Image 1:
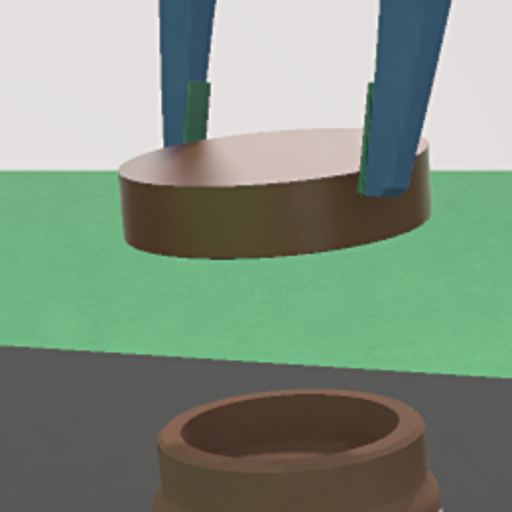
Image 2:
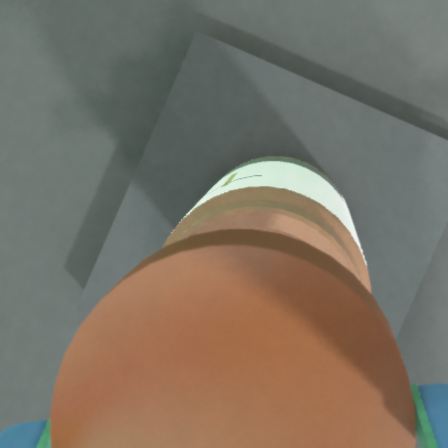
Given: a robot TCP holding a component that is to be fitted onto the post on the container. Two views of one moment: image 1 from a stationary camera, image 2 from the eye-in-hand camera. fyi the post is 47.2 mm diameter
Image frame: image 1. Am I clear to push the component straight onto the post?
Yes. It's lined up and straight, so guide it straight on.
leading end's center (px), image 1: [275, 224]
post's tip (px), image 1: [288, 425]
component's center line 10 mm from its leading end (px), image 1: [271, 167]
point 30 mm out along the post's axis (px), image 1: [278, 261]
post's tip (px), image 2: [256, 318]
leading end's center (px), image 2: [240, 391]
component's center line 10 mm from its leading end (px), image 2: [233, 421]
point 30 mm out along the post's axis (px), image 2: [243, 375]
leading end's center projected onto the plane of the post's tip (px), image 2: [256, 318]
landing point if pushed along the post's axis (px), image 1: [288, 424]
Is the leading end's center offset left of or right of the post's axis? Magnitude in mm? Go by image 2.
0 mm
